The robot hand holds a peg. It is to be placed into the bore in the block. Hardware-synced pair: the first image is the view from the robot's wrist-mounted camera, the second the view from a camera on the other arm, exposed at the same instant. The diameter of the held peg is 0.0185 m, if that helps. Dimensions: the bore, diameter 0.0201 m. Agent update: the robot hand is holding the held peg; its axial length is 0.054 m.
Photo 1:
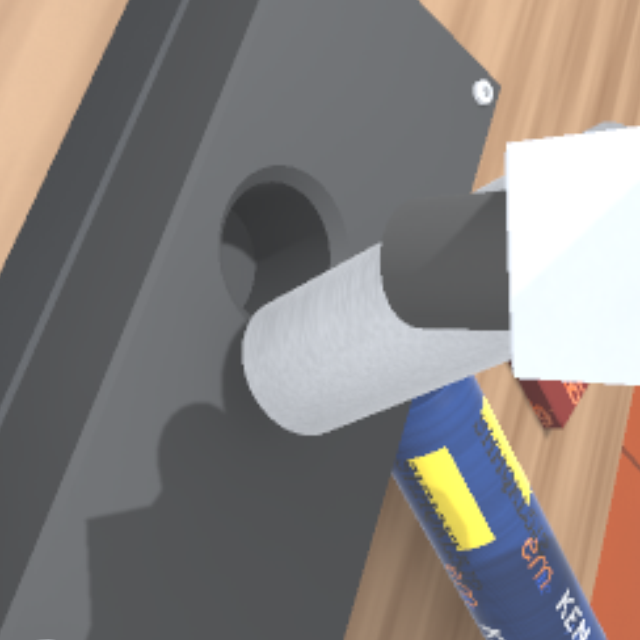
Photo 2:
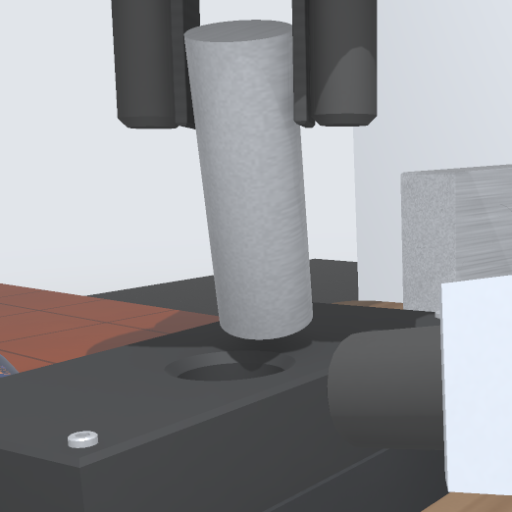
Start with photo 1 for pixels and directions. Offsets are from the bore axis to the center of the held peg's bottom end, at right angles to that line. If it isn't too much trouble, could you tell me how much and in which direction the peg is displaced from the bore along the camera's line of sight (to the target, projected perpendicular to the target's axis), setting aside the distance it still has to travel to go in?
4 mm toward the camera
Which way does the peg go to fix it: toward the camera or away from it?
Away from the camera, 4 mm.
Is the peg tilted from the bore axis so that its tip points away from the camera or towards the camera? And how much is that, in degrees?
1° away
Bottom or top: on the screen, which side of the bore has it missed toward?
bottom
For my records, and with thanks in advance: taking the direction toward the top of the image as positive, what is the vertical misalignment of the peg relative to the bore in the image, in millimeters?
-15 mm
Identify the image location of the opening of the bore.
(287, 252)
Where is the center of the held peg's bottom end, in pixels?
(300, 366)
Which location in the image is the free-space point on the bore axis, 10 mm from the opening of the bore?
(339, 246)
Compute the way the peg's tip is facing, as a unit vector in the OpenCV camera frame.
[-0.68, 0.35, 0.64]
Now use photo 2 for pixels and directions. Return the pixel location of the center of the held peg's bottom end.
(266, 317)
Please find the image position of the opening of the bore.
(230, 364)
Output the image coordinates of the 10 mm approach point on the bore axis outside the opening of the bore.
(226, 311)
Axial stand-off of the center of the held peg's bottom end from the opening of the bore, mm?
6 mm
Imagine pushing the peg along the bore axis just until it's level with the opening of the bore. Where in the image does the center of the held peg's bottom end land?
(268, 346)
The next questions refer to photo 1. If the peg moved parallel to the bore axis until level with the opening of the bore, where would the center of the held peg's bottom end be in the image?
(270, 366)
